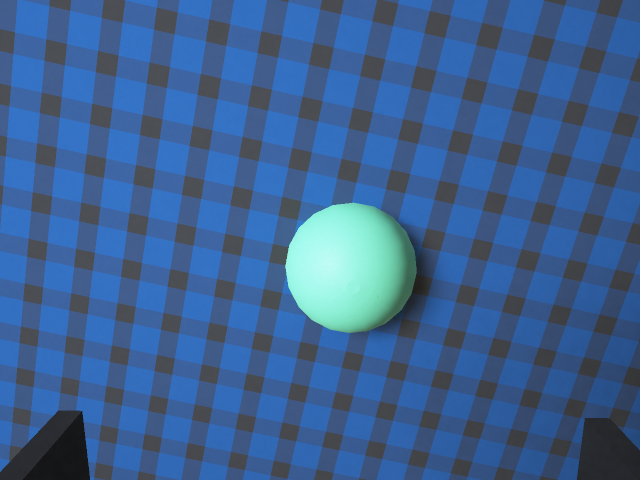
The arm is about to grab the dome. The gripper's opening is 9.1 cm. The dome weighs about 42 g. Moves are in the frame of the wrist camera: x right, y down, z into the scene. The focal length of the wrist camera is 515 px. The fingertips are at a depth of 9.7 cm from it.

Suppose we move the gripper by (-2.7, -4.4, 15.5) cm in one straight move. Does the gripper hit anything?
Yes

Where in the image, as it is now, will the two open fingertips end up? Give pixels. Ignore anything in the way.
(176, 232) and (362, 233)
